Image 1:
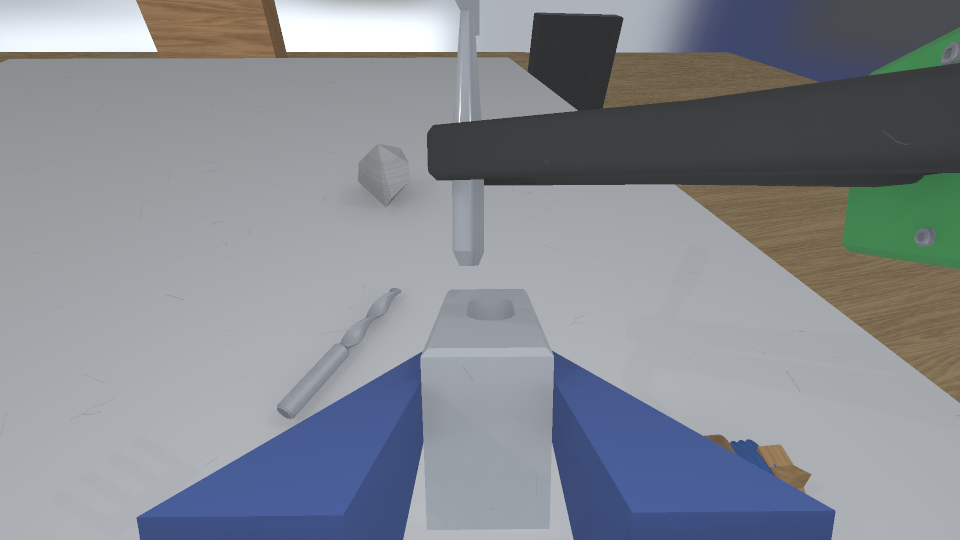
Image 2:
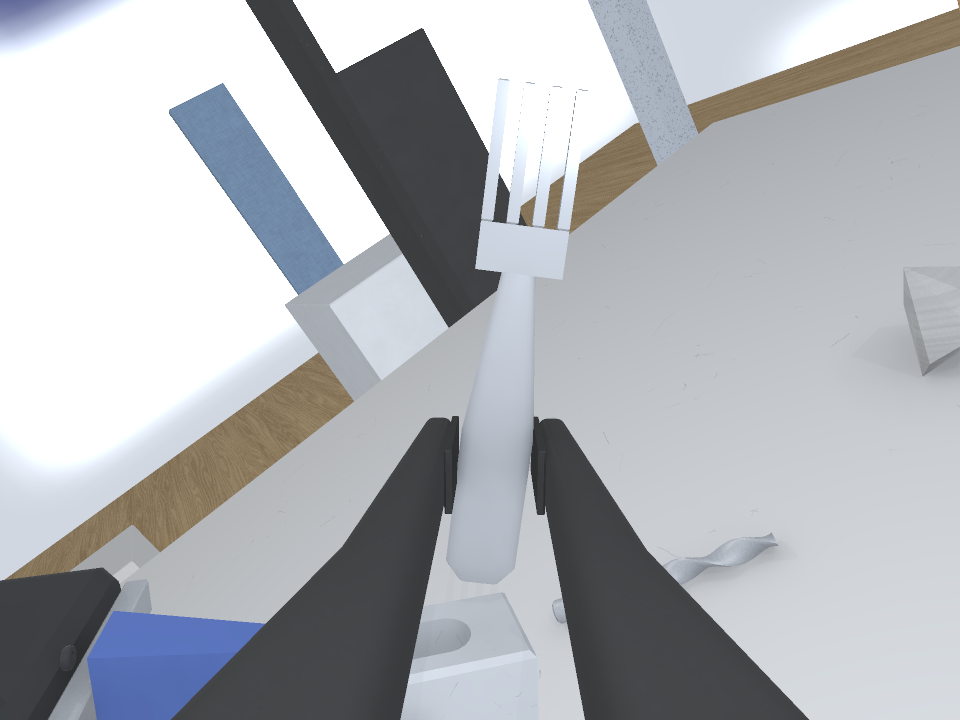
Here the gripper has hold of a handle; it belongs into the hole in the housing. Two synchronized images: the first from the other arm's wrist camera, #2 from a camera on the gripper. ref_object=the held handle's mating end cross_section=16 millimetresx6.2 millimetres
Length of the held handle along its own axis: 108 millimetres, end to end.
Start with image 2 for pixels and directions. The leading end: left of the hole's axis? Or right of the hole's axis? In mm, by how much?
right, 13.3 mm
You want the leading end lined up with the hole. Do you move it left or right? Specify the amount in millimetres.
left, 13.3 mm
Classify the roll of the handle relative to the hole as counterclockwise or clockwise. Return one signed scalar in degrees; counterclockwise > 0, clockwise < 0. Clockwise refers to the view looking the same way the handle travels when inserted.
-14.3
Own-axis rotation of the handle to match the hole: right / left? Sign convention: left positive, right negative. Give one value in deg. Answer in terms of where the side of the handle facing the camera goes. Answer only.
-14.3
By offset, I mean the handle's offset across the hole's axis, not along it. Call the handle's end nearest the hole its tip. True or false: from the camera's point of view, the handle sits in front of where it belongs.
False
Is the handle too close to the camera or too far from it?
Too far
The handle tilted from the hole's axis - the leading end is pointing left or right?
left
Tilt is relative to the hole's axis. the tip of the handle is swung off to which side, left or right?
left
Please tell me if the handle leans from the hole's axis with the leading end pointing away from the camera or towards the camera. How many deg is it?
towards, 1.6 deg
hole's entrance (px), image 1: (490, 307)
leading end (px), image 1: (469, 265)
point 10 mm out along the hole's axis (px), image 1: (490, 269)
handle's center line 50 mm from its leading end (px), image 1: (468, 90)
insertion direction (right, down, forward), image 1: [0.00, 0.98, 0.18]
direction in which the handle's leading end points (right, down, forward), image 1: [0.01, 1.00, 0.02]
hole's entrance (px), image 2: (422, 639)
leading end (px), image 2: (478, 578)
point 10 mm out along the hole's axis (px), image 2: (419, 598)
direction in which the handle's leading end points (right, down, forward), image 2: [-0.12, 0.98, 0.17]
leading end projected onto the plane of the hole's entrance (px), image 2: (479, 611)
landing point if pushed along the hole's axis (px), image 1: (469, 294)
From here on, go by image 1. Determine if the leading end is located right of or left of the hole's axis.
left
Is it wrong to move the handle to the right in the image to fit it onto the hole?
No
